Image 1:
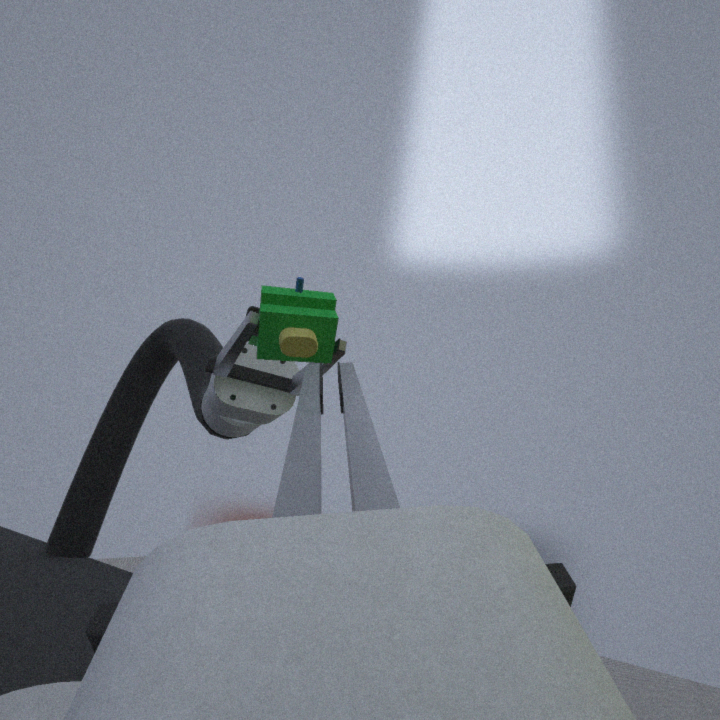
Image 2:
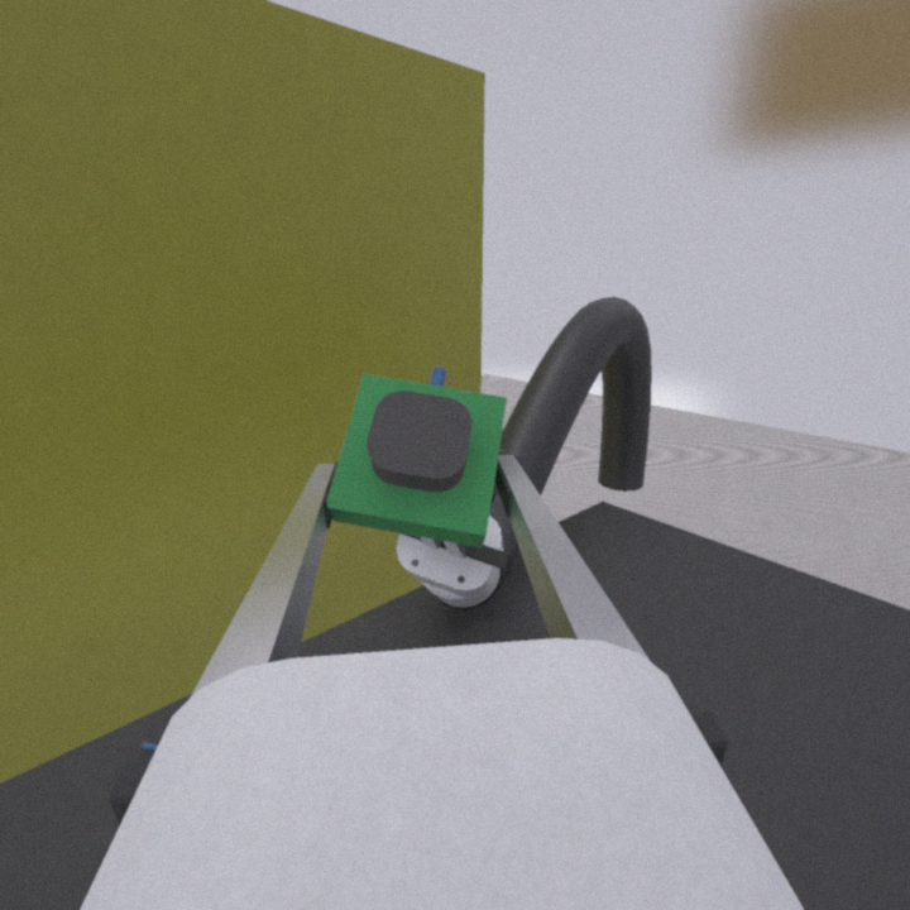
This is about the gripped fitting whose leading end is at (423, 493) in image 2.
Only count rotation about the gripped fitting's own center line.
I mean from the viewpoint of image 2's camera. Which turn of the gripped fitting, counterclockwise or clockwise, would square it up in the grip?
counterclockwise
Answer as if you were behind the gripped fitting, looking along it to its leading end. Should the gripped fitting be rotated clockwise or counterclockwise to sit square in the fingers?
counterclockwise
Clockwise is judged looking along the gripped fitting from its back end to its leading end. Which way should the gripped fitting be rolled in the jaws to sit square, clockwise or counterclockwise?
counterclockwise
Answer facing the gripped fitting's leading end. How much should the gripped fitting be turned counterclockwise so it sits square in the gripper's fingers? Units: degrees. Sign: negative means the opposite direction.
-14
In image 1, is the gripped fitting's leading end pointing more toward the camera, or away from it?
toward
